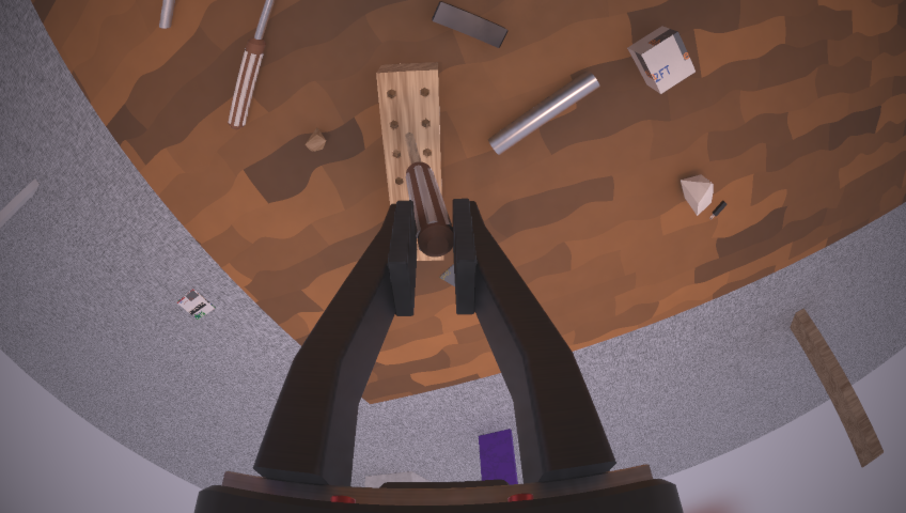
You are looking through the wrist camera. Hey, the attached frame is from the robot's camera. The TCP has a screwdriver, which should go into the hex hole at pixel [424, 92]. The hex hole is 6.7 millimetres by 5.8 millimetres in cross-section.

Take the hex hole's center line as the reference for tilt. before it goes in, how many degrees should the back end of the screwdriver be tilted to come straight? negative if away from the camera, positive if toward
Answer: -8°

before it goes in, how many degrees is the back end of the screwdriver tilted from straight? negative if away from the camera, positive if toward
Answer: +8°

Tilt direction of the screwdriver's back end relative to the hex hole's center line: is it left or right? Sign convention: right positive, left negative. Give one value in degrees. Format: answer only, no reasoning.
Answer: 7

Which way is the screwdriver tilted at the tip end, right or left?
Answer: Left

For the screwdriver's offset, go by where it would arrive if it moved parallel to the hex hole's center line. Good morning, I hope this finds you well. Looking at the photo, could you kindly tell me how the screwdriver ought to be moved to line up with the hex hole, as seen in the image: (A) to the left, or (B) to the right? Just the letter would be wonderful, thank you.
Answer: B

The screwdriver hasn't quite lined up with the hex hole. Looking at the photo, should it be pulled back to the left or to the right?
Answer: It should be pulled back to the right.

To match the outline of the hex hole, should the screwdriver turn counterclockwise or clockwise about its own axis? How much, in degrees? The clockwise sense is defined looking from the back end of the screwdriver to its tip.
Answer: Can't tell exactly from this view: probably between 11 degrees clockwise and 17 degrees counterclockwise. I'd look again from closer, or from another side.

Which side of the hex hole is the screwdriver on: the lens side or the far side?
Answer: the far side

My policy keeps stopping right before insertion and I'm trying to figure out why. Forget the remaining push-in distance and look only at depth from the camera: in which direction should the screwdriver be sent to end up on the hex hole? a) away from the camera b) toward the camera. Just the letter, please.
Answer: b

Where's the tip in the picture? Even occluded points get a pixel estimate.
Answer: x=409, y=136

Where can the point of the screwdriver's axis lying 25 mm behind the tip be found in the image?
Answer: x=412, y=146

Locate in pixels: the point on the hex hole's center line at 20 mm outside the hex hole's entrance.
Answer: x=423, y=101

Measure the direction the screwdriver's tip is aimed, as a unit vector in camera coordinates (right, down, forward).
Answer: [-0.17, -0.54, 0.82]

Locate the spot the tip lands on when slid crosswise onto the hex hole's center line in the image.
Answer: x=424, y=92

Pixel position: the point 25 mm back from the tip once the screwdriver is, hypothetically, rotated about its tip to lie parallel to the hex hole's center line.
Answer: x=406, y=151

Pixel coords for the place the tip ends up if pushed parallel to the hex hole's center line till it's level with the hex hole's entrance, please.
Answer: x=409, y=135
